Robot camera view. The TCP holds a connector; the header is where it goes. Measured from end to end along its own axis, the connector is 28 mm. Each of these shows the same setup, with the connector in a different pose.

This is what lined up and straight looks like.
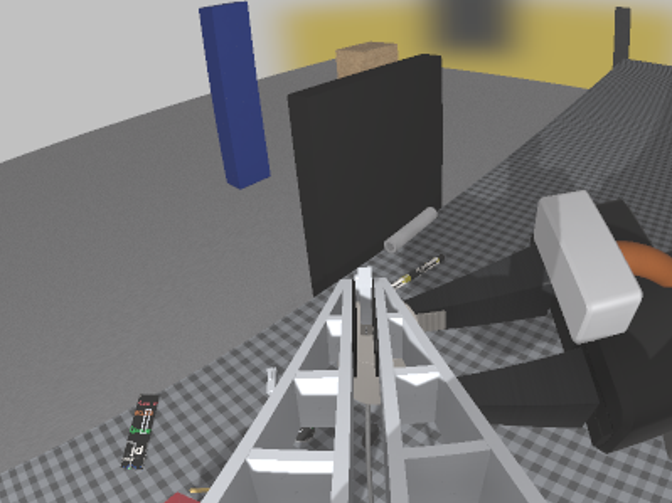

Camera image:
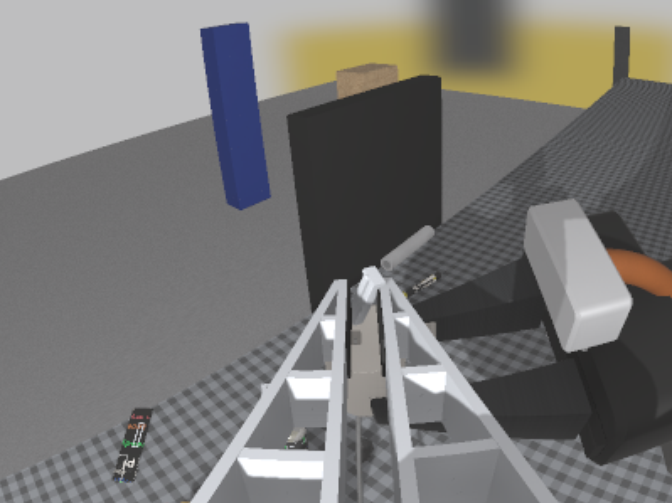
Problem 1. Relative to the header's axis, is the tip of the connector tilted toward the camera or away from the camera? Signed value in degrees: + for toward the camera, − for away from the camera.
-1.7
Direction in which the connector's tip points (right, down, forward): [-0.23, 0.82, 0.52]

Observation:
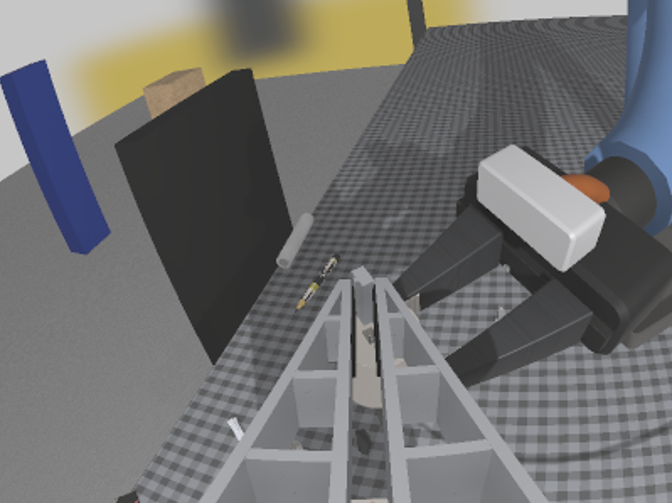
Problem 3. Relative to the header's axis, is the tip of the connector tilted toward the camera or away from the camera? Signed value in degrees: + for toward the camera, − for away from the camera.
0.0
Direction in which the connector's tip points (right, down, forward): [0.07, 0.83, 0.56]

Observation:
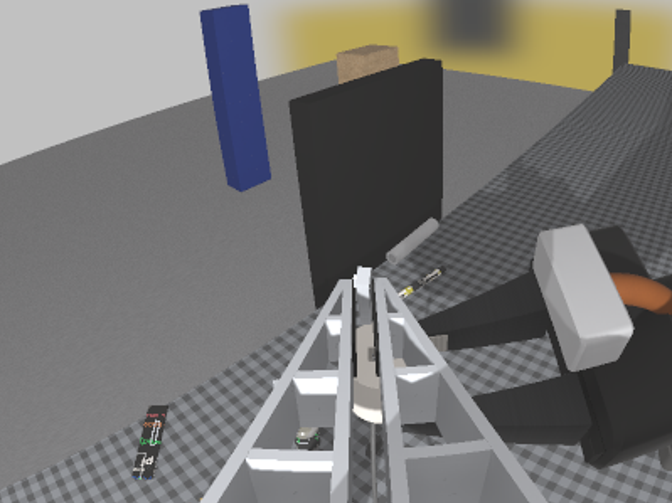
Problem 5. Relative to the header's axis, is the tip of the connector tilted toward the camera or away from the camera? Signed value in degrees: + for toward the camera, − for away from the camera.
+0.1
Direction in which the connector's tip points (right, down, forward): [0.10, 0.83, 0.55]

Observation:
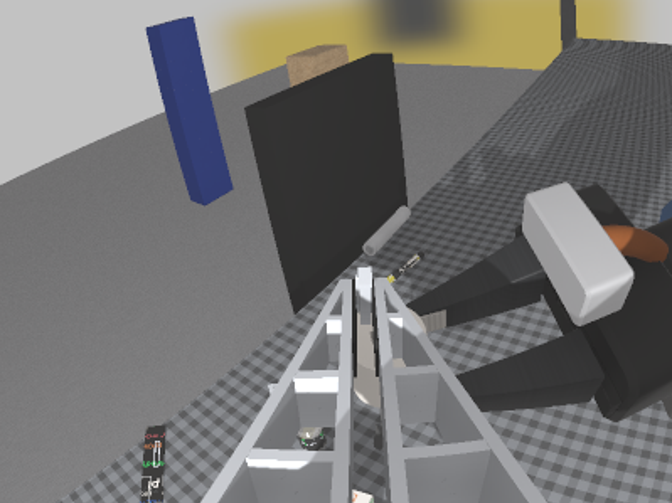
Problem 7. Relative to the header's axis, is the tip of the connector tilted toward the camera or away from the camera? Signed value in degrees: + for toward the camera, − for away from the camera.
+0.2
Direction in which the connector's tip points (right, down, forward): [0.06, 0.83, 0.56]

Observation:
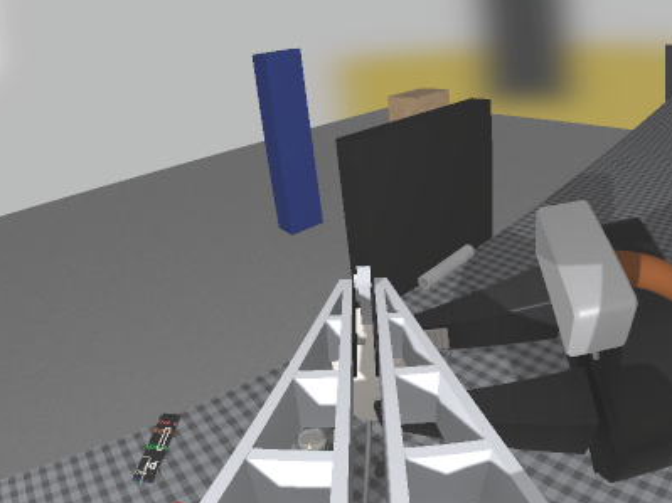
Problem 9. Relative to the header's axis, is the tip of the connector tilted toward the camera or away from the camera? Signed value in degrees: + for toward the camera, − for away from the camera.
-5.2
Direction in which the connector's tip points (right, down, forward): [0.10, 0.84, 0.53]

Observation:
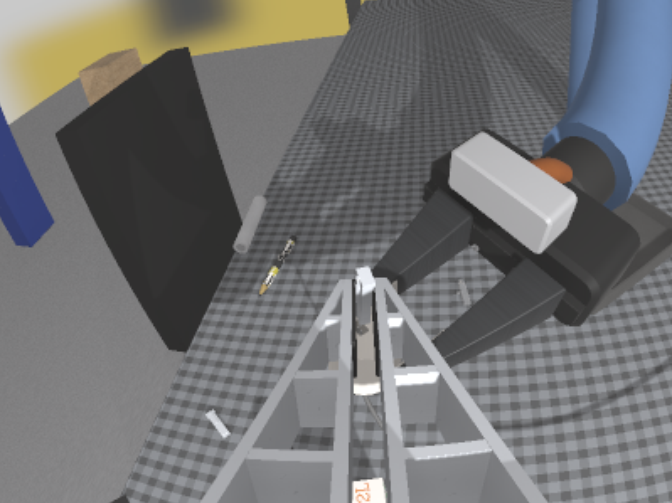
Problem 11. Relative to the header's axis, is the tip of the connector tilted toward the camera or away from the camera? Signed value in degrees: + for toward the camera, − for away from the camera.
+3.8
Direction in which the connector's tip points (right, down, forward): [0.01, 0.83, 0.56]

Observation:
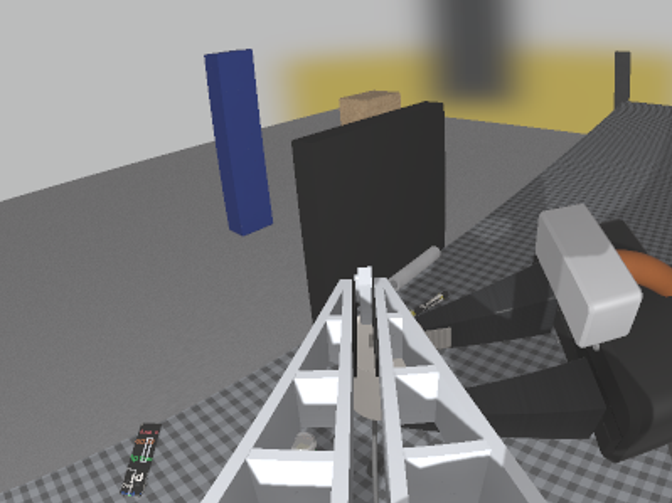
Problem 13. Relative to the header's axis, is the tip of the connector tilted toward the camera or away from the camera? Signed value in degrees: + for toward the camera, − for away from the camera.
-6.3
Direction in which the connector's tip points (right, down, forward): [0.07, 0.83, 0.56]
